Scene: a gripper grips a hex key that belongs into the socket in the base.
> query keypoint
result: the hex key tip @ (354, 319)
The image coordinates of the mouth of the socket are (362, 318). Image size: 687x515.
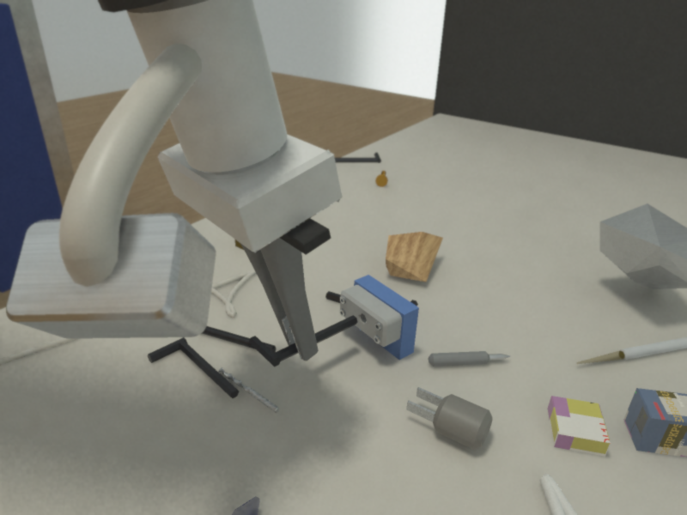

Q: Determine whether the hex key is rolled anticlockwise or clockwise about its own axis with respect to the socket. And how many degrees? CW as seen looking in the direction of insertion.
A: Hard to tell from this view: probably between 35.0° clockwise and 8.0° anticlockwise. I'd look again from closer, or from another side.
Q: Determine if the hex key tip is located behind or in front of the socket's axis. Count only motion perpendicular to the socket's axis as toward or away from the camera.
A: Behind
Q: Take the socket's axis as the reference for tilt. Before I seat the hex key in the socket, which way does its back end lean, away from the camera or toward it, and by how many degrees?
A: Toward the camera, by 1.9 degrees.
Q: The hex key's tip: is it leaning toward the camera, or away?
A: away
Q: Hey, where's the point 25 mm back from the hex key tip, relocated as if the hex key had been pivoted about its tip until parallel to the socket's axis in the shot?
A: (323, 333)
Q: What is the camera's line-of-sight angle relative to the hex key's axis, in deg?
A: 56.4
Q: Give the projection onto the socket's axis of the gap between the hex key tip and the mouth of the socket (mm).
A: 3.4
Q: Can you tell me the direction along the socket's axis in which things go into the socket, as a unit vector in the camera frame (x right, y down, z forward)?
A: [0.79, -0.29, 0.55]
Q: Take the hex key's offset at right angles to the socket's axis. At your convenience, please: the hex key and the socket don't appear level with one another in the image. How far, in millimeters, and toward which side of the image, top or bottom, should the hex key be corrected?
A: Toward the bottom, 1.4 mm
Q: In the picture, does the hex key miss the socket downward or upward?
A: It misses upward in the picture.
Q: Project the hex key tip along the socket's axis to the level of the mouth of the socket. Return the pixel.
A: (358, 317)
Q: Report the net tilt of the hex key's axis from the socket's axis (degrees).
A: 2.3
